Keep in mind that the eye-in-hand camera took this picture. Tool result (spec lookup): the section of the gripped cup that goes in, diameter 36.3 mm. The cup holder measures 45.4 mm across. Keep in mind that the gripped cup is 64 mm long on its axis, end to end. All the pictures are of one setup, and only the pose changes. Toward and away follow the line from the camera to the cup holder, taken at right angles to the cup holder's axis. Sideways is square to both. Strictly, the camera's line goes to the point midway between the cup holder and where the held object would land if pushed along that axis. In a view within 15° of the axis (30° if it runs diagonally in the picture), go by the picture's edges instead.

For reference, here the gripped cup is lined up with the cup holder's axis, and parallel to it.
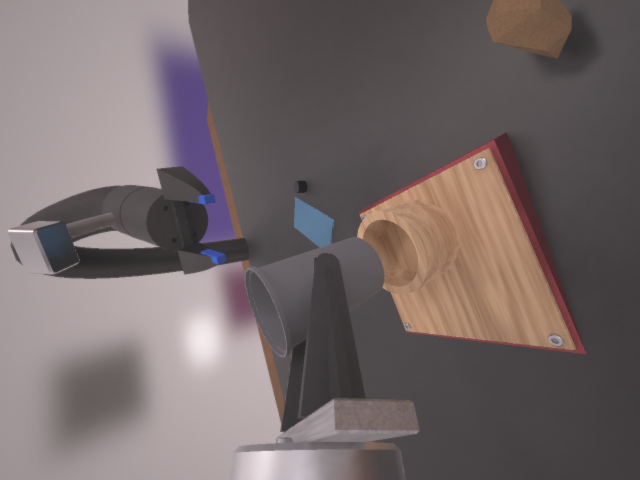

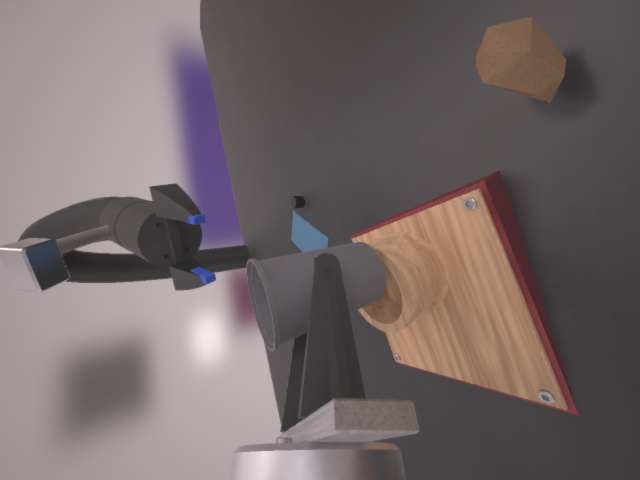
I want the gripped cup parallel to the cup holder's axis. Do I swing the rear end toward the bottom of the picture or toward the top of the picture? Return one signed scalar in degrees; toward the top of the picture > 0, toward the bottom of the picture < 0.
-5
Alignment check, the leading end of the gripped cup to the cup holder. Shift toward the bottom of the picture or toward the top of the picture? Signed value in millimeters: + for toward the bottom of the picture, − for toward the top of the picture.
+11.3

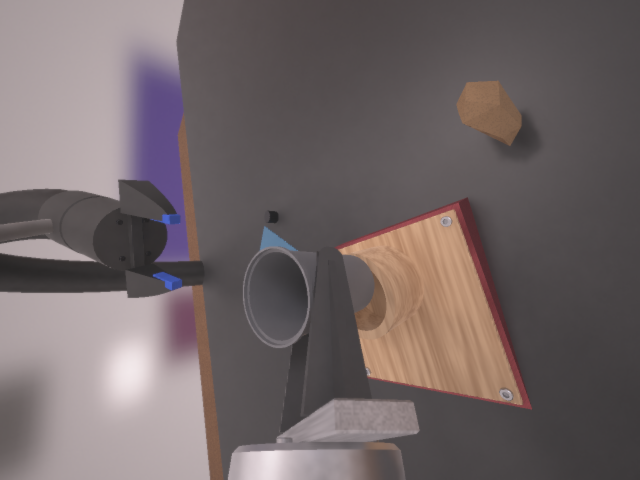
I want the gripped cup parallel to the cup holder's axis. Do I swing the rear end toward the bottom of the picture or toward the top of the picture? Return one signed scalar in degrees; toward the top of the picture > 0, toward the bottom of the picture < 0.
-5
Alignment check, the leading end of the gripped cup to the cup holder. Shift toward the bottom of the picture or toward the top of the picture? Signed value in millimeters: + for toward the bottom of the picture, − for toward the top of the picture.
+9.5

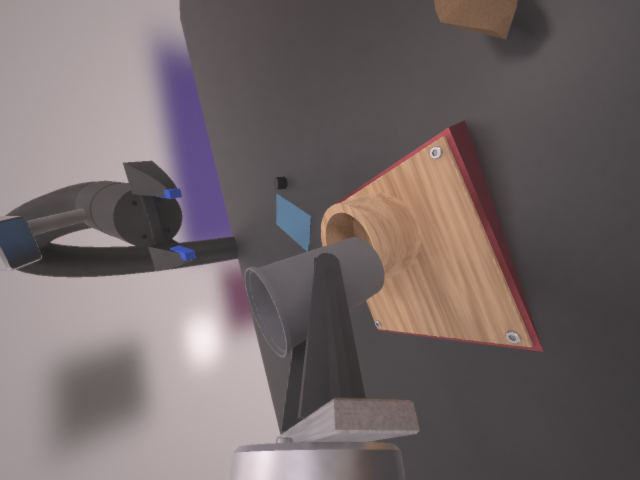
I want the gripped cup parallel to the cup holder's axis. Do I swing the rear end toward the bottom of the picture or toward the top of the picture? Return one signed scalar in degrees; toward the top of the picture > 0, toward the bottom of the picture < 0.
0
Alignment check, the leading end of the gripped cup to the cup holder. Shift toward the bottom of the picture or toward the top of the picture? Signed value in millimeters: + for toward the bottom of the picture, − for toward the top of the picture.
-13.3

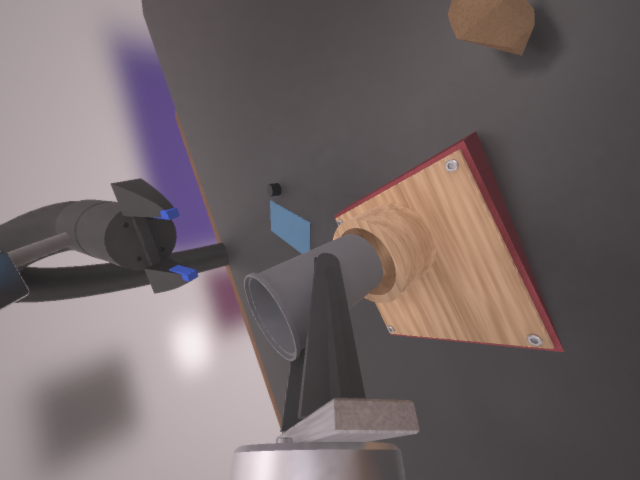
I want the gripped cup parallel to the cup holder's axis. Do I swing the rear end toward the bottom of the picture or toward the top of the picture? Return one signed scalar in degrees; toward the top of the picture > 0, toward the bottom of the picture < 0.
0
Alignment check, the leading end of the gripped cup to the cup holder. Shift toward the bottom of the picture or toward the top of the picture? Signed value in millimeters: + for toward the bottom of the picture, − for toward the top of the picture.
+2.2

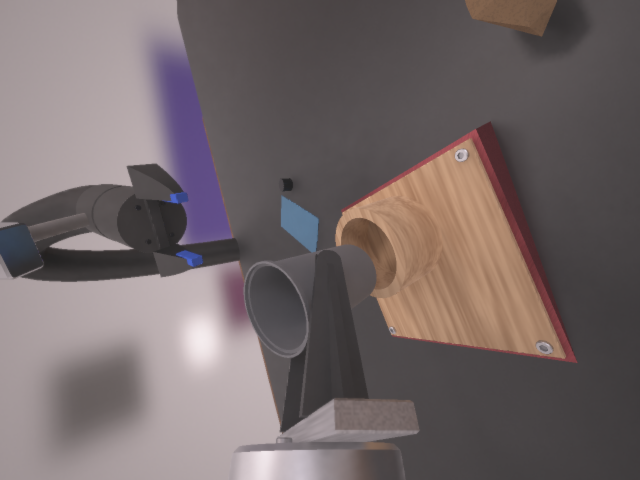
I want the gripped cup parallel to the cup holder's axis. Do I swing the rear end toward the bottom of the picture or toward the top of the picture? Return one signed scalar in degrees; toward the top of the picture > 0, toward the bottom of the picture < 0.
-1
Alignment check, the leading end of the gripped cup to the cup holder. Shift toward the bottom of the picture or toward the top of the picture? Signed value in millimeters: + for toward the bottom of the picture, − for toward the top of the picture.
-6.0

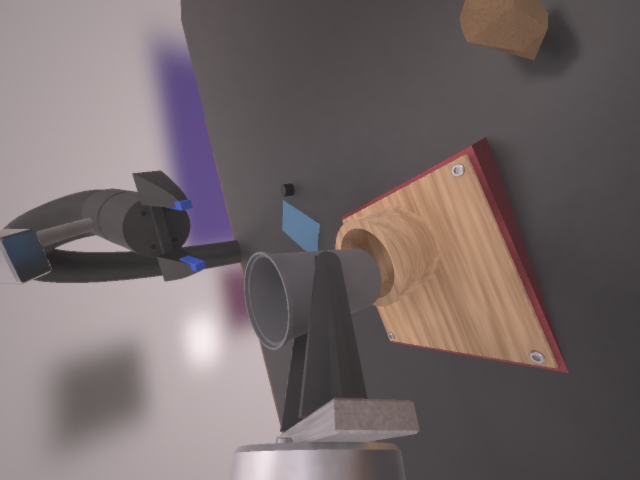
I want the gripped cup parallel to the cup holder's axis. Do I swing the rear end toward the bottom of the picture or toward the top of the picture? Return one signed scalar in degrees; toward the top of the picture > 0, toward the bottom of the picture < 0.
-9
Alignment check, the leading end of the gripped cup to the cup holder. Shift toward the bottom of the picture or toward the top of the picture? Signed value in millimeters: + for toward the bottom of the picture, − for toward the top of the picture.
-5.7

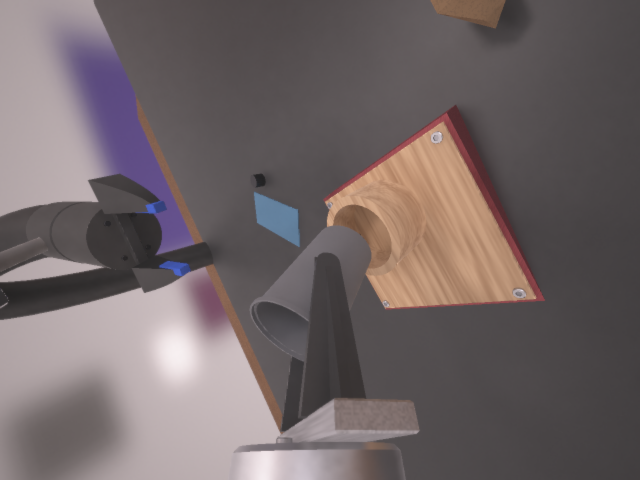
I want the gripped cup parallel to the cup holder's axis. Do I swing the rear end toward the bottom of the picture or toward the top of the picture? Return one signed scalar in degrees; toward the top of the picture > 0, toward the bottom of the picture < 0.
+15
